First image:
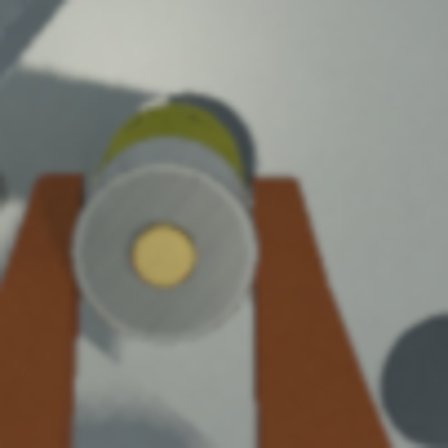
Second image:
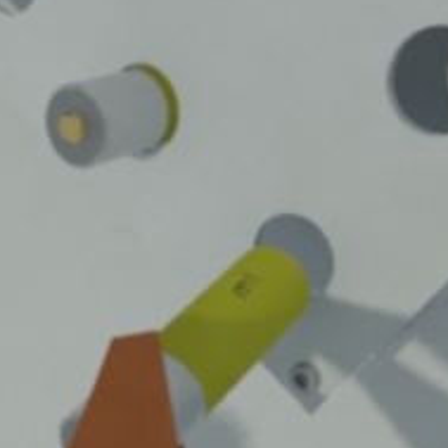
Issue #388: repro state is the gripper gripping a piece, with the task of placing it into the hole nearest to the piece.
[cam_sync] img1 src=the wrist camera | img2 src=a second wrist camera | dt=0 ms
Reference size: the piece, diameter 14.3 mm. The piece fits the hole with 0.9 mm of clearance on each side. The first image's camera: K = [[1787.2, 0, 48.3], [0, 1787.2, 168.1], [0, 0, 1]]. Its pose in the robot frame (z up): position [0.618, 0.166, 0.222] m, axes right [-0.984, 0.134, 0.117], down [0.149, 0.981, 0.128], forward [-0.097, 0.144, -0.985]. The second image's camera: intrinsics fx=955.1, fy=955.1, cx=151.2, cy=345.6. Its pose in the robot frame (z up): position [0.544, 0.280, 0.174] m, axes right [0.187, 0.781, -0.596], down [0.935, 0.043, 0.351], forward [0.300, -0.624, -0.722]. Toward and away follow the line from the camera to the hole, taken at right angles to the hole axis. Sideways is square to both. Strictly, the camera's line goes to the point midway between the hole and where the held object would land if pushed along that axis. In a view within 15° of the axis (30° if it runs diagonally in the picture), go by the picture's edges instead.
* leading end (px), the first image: [171, 170]
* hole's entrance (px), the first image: [186, 165]
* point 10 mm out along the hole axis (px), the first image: [204, 177]
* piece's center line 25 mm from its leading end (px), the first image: [168, 205]
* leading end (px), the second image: [274, 282]
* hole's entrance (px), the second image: [292, 258]
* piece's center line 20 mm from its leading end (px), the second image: [212, 343]
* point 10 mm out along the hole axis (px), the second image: [263, 275]
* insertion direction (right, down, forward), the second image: [0.60, -0.35, 0.72]
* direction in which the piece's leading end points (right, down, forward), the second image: [0.57, -0.52, 0.63]
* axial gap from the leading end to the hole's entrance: 6.0 mm
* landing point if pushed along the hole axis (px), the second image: [291, 272]
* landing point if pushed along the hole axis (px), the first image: [161, 163]
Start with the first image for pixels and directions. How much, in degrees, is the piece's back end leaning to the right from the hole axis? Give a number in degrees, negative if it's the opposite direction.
-11.3
